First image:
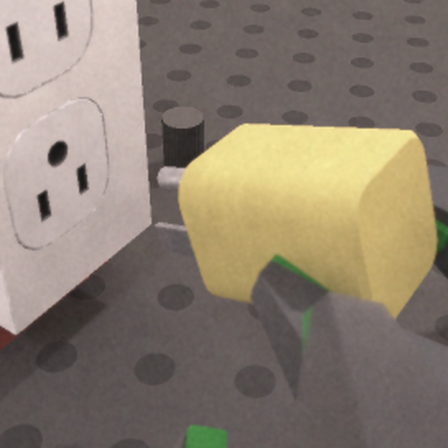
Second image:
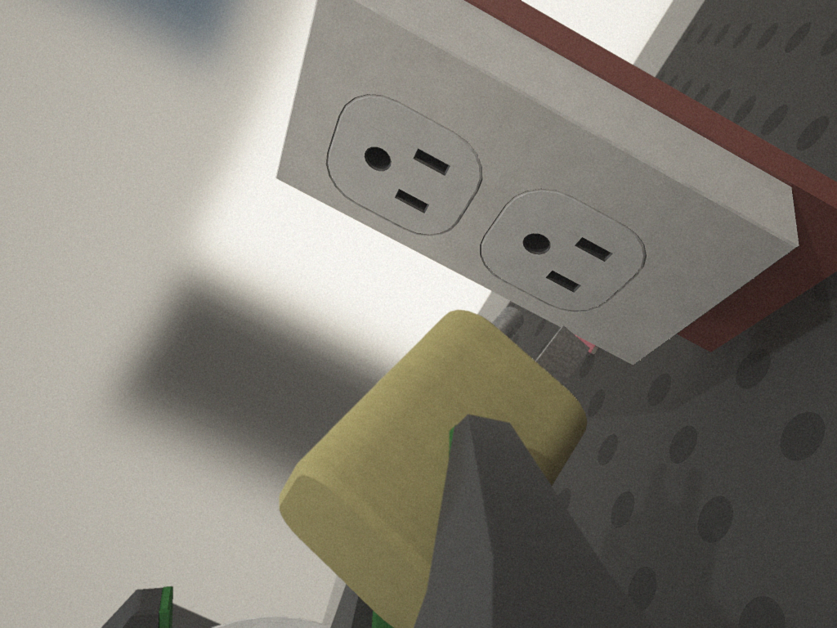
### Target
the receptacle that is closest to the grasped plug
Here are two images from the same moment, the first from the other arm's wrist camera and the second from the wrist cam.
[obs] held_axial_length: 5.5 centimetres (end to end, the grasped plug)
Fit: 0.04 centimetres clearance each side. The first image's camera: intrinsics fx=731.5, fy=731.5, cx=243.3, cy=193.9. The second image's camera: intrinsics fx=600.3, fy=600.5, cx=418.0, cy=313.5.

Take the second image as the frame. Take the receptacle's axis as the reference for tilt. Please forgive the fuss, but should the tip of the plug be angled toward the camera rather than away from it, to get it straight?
Yes
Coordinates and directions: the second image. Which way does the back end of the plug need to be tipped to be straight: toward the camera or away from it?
The back end needs to be tipped away from the camera.
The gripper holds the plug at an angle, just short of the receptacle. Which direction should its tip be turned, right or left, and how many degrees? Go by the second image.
Left, 17.5 degrees
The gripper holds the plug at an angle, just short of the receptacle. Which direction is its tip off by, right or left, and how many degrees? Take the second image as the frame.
Right, 17.5 degrees
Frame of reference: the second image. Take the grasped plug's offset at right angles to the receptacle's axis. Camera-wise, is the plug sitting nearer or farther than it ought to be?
nearer
